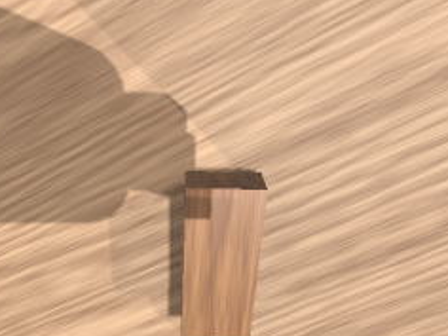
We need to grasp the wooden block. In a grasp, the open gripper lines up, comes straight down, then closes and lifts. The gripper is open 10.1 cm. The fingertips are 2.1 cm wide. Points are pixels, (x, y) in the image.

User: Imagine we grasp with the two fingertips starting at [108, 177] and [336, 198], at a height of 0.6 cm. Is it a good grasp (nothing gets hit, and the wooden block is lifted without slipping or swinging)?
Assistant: Yes.
